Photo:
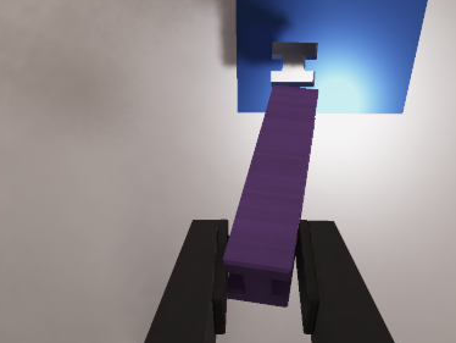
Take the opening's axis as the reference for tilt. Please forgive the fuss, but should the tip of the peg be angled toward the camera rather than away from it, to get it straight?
No
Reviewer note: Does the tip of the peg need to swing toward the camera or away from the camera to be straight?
The tip needs to swing 8° away from the camera.
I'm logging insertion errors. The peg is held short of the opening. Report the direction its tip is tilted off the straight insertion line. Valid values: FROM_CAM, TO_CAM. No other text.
TO_CAM
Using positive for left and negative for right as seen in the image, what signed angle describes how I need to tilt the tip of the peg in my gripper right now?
13°
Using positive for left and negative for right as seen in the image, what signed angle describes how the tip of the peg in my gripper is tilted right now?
-13°
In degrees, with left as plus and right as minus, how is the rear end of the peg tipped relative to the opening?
+13°
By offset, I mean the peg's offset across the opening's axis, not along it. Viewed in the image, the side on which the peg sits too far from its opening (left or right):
Left
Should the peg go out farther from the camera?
No
